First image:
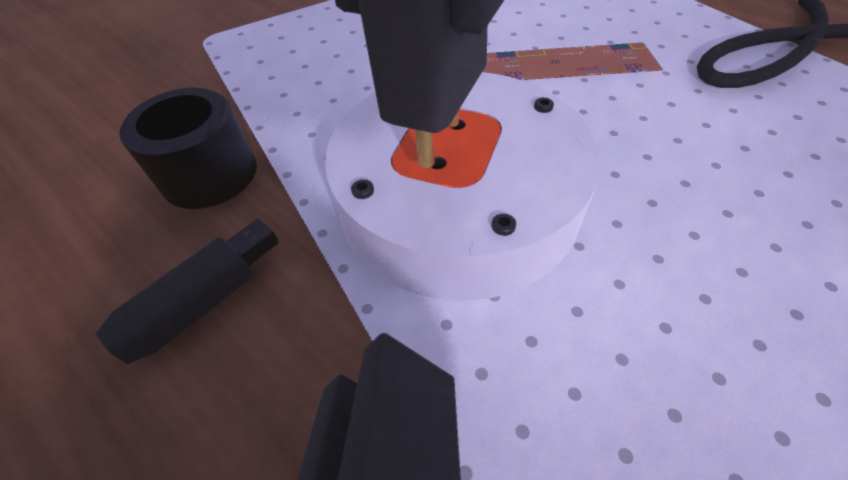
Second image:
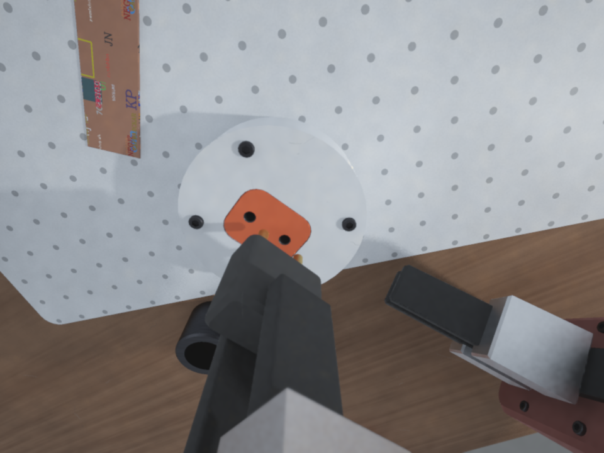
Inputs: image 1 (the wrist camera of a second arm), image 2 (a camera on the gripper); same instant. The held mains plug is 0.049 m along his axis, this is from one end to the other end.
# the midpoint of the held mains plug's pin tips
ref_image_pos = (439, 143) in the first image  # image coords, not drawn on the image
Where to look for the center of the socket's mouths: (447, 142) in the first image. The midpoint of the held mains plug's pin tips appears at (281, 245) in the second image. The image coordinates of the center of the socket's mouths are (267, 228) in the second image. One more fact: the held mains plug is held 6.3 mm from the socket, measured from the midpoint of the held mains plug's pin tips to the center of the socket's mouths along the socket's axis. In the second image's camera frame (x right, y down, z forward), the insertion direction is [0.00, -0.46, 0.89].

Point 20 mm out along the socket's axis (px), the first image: (447, 85)
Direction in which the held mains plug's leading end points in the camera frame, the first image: [0.07, 0.62, 0.78]
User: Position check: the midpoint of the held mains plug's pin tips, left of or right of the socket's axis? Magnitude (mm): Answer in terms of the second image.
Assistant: Right, 7.2 mm
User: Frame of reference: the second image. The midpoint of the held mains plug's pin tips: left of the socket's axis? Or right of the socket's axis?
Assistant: Right
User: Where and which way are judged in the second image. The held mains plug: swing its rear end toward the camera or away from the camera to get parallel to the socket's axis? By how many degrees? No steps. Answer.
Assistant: Toward, 2°
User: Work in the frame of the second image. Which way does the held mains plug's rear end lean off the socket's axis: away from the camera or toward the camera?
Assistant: Away
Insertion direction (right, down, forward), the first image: [0.03, 0.61, 0.80]
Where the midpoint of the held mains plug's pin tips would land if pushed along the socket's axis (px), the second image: (282, 237)
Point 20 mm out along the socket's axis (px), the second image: (261, 253)
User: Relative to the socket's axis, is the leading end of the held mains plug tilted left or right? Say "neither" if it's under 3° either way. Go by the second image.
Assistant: neither
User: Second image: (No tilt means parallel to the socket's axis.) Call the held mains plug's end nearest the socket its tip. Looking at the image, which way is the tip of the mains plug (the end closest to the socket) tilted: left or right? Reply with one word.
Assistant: right
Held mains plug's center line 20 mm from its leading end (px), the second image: (275, 274)
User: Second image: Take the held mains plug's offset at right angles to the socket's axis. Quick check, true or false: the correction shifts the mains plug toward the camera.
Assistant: True
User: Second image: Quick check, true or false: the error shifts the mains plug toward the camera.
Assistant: False
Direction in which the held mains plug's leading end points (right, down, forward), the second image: [0.04, -0.49, 0.87]
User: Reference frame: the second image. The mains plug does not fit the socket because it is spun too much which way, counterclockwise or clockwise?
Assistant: clockwise
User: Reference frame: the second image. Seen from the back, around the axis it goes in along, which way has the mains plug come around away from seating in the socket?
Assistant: Clockwise
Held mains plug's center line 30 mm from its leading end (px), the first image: (432, 39)
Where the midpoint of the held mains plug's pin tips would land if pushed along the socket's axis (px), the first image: (439, 159)
